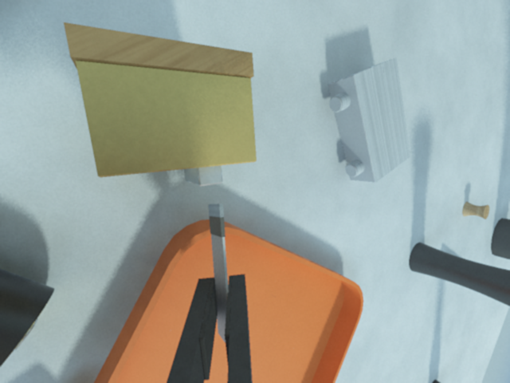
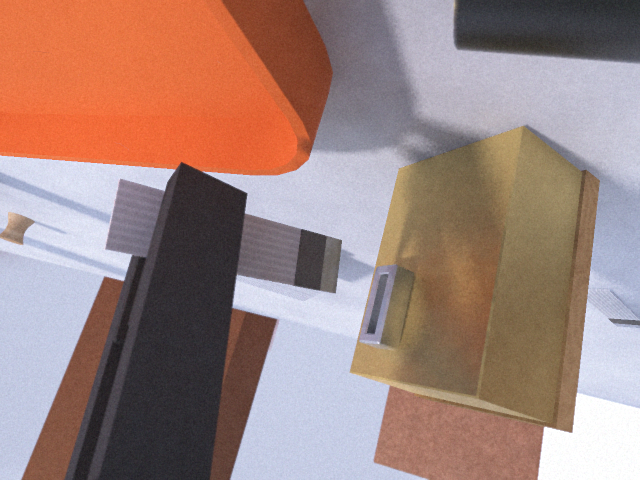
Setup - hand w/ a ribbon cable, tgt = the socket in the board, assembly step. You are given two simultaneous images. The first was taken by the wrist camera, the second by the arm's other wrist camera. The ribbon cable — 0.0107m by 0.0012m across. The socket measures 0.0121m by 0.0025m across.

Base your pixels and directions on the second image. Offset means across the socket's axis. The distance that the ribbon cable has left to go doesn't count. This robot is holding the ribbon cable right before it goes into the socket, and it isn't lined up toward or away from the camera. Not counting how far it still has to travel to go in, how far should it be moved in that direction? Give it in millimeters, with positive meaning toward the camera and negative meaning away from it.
+5.8 mm

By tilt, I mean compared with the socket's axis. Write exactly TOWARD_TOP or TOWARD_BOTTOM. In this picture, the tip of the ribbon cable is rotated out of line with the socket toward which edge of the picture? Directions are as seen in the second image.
TOWARD_TOP

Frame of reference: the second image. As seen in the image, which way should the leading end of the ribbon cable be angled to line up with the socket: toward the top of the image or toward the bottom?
bottom

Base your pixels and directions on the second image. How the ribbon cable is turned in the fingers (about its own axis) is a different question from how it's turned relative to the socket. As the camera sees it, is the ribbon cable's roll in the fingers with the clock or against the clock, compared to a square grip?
with the clock

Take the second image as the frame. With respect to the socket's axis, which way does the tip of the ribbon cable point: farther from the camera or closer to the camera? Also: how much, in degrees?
8° farther

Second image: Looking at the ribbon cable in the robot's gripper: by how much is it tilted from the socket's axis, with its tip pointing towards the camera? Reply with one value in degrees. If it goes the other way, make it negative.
-8

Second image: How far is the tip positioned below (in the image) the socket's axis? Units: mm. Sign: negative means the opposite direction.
-3.5

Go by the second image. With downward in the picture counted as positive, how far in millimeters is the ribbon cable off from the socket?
-3.5 mm

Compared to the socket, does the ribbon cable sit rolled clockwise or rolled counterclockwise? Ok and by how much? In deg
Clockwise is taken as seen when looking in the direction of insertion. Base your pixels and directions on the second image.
0°
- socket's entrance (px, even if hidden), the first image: (202, 182)
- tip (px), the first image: (215, 204)
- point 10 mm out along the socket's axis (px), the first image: (206, 215)
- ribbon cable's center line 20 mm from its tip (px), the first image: (219, 266)
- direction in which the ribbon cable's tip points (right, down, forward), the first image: [-0.08, -1.00, 0.02]
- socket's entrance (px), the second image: (376, 302)
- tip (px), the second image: (337, 266)
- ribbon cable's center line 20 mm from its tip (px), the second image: (250, 246)
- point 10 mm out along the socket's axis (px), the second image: (336, 286)
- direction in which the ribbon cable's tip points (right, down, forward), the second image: [0.78, 0.21, 0.59]
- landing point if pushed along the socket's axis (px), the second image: (367, 280)
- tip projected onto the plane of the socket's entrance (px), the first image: (212, 179)

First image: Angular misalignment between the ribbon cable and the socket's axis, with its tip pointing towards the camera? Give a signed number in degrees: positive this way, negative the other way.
-11

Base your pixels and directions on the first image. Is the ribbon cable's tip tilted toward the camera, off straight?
No.
